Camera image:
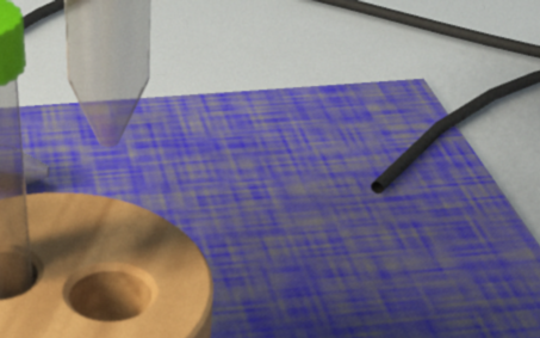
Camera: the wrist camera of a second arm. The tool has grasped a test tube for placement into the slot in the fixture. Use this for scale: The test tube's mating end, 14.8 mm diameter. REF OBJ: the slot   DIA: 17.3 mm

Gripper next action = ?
It's lined up and straight, so guide it straight in.
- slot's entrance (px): (110, 291)
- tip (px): (108, 141)
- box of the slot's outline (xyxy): [68, 266, 151, 317]
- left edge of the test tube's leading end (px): (98, 141)
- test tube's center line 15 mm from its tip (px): (108, 67)
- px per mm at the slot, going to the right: 4.8
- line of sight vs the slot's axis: 52°
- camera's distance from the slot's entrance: 23.4 cm
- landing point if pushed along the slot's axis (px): (111, 291)
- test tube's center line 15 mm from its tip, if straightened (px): (107, 67)
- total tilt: 1°
